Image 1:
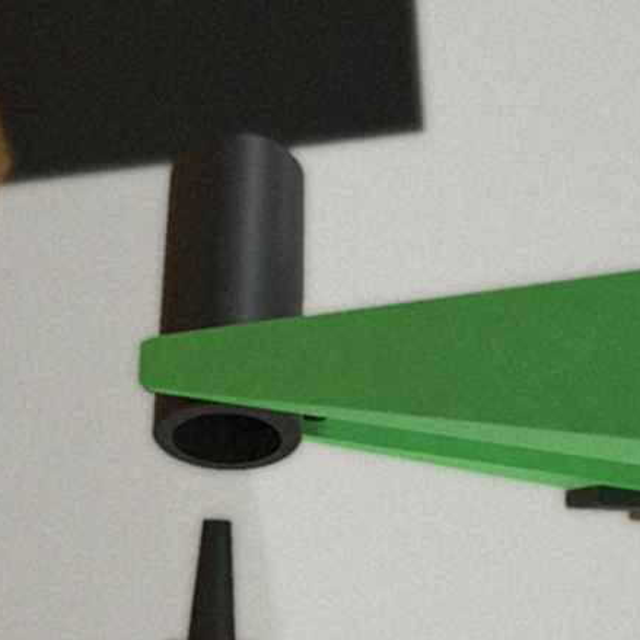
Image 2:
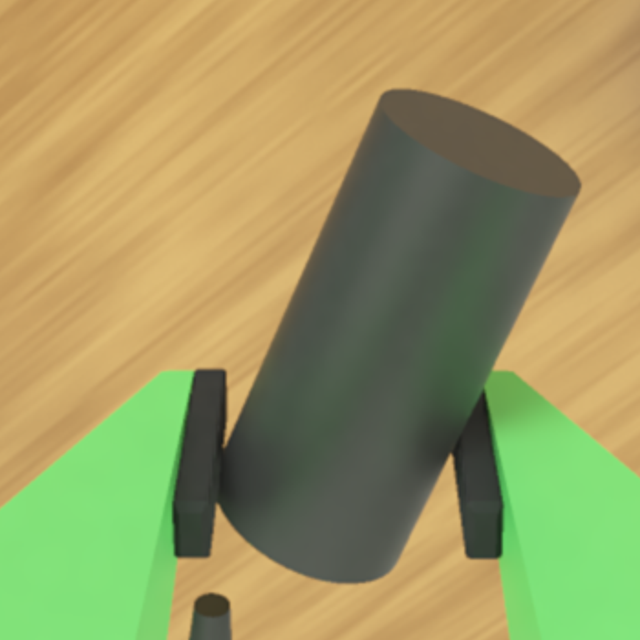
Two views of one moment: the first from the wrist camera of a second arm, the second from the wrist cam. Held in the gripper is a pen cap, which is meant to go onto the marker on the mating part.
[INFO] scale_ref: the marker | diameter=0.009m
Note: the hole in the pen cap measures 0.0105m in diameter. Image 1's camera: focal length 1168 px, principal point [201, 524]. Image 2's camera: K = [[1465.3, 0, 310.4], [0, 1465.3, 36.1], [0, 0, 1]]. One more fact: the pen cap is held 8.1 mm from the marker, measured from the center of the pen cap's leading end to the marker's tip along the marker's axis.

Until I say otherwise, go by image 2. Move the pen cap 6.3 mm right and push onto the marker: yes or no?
No. That move goes the wrong way. Swing the pen cap's rear end 19 degrees left, pivoting on its leading end. Move the pen cap 6.3 mm left. Then slide it straight on.
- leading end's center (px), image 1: [226, 439]
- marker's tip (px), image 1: [217, 519]
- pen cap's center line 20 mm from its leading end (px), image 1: [233, 264]
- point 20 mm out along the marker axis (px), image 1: [227, 298]
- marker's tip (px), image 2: [212, 605]
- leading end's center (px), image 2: [305, 515]
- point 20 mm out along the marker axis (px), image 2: [223, 360]
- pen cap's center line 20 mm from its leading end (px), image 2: [417, 275]
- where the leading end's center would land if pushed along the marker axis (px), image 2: [298, 611]
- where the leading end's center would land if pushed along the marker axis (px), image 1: [222, 525]
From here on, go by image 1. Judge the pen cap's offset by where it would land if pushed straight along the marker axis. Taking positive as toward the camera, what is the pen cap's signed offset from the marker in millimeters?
-6.3 mm
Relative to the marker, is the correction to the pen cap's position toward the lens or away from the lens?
Toward the lens
